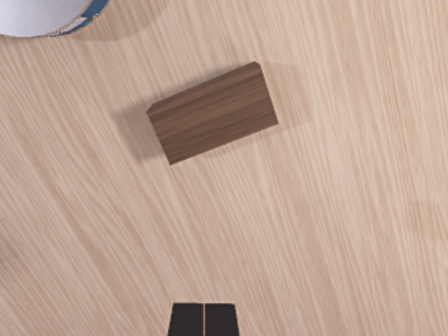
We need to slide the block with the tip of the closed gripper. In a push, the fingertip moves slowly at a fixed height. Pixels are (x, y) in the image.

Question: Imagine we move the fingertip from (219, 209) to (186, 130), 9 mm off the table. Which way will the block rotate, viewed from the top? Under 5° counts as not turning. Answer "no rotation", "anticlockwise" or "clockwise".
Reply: clockwise
